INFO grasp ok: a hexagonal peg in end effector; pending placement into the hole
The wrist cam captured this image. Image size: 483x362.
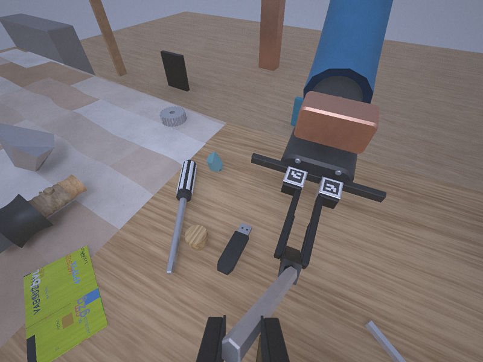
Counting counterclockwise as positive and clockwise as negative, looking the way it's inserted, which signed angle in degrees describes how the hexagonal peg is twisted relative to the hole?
20°

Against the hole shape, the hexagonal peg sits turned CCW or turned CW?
CCW

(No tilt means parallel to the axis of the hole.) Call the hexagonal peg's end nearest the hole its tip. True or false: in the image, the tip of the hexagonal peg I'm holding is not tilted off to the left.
True

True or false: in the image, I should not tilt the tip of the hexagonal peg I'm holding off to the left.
False

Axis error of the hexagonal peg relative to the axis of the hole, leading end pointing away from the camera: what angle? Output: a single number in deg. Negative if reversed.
1

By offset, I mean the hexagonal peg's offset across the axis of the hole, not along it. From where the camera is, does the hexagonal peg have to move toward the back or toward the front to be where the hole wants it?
back

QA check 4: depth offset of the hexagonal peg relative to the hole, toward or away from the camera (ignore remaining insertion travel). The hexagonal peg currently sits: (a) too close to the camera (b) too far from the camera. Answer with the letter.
a
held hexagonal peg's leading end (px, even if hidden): (291, 272)
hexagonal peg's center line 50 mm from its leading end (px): (261, 310)
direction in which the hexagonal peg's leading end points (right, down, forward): [0.42, 0.07, 0.91]
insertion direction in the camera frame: [0.22, 0.05, 0.98]
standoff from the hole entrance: 5 mm
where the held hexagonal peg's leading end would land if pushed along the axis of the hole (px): (291, 269)
